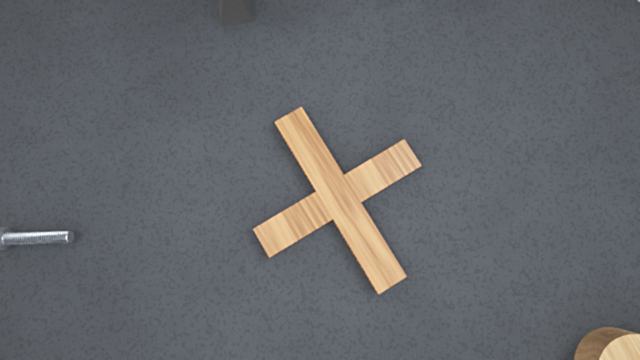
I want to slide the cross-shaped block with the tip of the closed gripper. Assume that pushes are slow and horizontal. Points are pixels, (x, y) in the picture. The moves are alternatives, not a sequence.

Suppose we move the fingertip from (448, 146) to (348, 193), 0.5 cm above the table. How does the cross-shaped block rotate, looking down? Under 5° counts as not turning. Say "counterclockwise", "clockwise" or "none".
none

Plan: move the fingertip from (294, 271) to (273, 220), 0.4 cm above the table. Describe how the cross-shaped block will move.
It slides, and turns clockwise by about 25° (seen from above).

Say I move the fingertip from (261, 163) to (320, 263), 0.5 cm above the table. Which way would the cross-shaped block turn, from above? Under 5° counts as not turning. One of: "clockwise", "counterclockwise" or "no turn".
counterclockwise

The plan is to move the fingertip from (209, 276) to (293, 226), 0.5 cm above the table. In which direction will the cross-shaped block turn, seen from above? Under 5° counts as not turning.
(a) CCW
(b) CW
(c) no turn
c

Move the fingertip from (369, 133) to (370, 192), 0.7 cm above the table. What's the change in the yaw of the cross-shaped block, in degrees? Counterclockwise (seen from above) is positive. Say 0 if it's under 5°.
-21

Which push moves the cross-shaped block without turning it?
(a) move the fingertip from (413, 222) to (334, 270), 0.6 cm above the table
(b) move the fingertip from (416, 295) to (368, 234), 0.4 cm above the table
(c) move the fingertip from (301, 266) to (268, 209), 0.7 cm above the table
(b)

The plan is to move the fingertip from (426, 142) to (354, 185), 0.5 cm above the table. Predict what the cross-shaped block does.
It slides along with almost no turn.

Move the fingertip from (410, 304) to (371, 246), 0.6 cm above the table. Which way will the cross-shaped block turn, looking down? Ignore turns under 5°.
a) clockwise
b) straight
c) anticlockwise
b

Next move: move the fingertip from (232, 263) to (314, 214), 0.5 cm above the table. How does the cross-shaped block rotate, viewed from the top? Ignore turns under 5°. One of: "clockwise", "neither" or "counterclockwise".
neither

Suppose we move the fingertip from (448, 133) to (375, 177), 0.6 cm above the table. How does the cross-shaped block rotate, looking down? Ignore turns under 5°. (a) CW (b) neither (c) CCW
b
